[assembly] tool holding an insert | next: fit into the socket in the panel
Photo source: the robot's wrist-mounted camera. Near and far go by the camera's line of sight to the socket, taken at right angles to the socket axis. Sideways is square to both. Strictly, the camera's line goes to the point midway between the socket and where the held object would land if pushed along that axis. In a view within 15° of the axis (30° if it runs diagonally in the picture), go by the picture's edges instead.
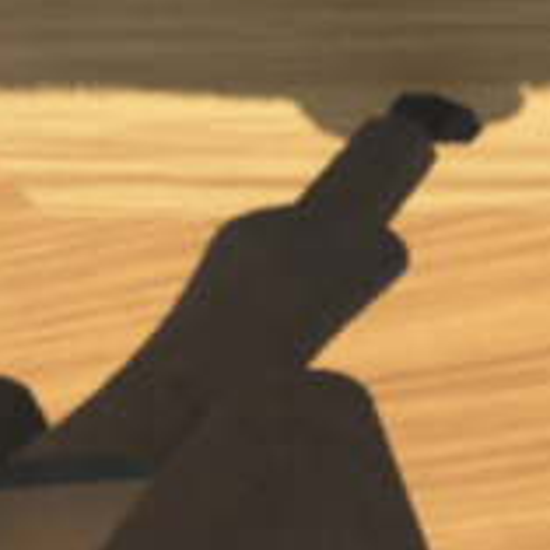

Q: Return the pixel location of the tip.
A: [398, 146]
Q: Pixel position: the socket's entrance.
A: [436, 120]
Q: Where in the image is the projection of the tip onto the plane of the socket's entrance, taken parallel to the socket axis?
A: [410, 118]
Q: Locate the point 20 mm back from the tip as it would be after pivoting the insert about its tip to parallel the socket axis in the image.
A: [291, 410]
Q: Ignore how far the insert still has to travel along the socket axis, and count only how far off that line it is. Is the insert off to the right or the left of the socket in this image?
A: The left
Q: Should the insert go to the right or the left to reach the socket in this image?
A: The right
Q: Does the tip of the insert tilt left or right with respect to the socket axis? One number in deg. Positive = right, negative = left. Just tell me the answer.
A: +11
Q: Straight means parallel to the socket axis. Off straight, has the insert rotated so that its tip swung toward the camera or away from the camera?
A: Away from the camera
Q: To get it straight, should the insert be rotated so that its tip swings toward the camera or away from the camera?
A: Toward the camera
